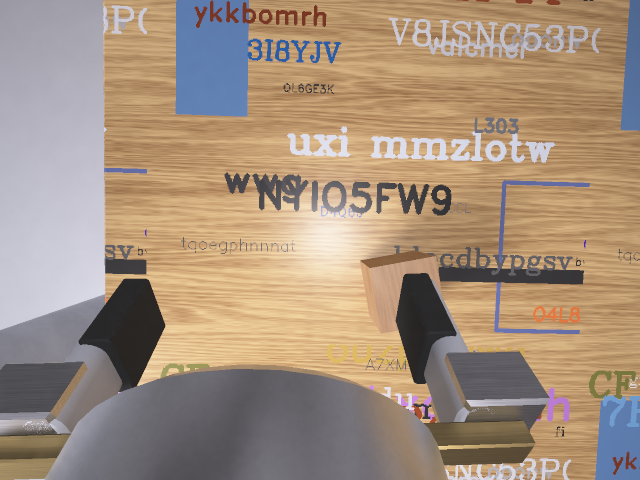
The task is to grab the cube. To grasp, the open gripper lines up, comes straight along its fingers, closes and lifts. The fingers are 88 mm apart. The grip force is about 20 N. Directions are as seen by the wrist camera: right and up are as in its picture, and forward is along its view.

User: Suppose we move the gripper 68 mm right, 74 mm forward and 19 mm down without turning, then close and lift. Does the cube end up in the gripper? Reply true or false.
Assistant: true

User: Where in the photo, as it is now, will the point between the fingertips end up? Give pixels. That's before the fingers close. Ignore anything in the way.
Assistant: (410, 310)

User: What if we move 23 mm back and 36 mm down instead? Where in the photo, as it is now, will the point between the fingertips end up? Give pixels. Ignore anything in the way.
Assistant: (270, 436)

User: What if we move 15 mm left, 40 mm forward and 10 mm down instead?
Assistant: (259, 307)
